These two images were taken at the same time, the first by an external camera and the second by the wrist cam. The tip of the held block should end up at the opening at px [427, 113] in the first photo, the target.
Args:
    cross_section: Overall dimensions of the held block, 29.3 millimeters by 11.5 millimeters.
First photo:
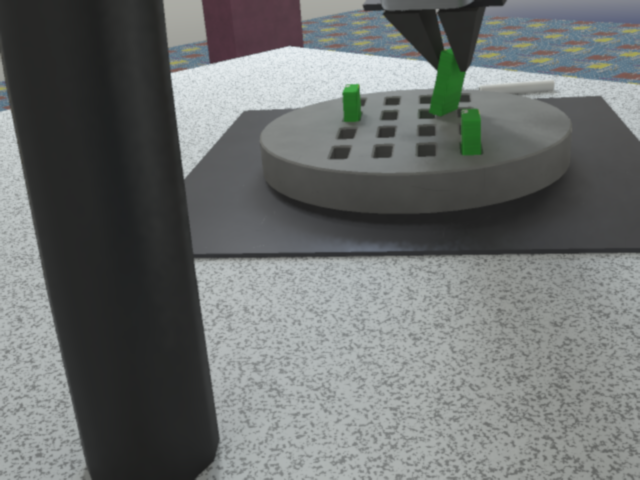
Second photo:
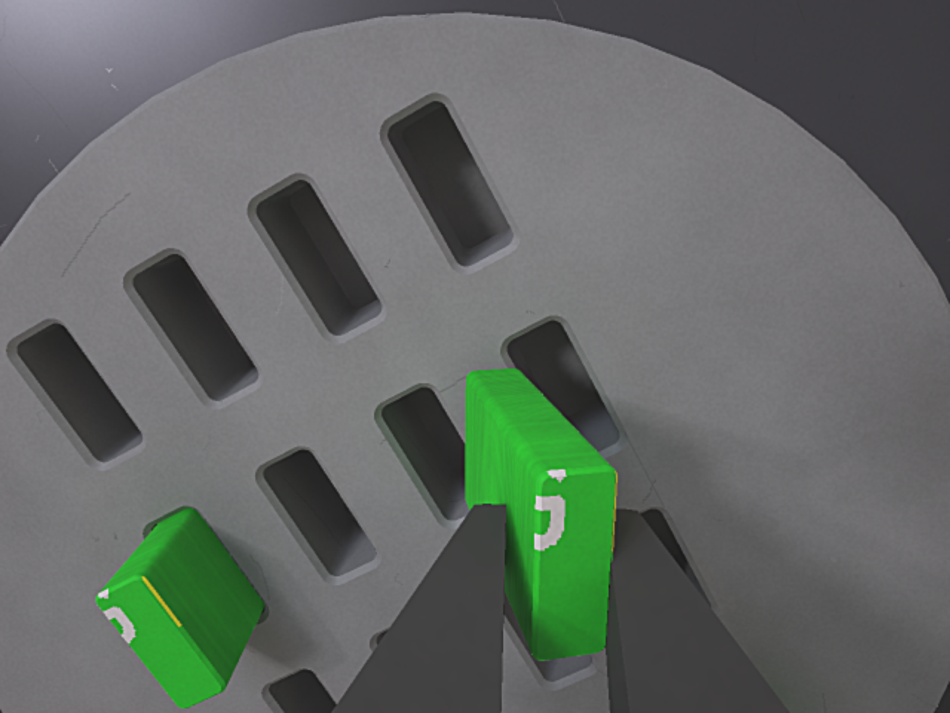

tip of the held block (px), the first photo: [443, 110]
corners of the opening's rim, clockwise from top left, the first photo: [419, 109], [435, 108], [435, 118], [419, 118]
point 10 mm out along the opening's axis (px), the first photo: [426, 101]
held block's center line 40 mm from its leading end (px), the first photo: [454, 61]
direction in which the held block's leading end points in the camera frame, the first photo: [-0.13, 0.86, 0.49]
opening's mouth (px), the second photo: [438, 458]
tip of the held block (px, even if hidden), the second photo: [492, 437]
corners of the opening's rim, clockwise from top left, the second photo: [376, 412], [428, 385], [498, 503], [447, 527]
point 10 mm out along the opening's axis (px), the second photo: [435, 480]
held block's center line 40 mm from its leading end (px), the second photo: [555, 536]
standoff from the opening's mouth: 1.7 mm
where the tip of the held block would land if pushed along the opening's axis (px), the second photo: [492, 434]
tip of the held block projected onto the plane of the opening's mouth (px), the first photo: [443, 113]

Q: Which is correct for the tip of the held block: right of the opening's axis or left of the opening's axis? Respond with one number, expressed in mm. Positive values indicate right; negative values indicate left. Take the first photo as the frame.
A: 12.6

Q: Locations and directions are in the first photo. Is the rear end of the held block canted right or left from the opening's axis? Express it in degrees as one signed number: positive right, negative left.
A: 12

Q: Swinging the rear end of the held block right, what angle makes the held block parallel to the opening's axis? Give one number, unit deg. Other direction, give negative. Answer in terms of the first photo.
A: -12

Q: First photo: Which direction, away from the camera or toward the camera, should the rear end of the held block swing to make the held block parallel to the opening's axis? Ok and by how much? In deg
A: away, 5°

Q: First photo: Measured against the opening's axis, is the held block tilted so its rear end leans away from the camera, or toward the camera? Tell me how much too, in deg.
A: toward, 5°

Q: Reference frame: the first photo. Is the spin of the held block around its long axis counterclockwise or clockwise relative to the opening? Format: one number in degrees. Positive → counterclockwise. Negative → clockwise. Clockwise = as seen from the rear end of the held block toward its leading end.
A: -29

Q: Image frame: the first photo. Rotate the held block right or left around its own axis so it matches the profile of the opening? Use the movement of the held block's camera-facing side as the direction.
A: right

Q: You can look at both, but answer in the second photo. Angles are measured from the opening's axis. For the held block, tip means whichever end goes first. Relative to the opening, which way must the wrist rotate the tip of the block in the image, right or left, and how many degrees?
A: Right, 13 degrees

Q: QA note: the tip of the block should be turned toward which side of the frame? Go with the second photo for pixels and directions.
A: Right

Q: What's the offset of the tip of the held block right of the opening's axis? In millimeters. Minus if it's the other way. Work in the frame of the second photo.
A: 10.9

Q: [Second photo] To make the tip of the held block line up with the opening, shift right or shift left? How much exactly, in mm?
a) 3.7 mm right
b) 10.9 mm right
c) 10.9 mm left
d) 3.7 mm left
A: c

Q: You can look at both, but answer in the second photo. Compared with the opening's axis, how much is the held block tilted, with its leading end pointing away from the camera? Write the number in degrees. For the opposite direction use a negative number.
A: 3

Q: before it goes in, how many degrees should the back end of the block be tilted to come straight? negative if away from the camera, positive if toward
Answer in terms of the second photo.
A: -3°
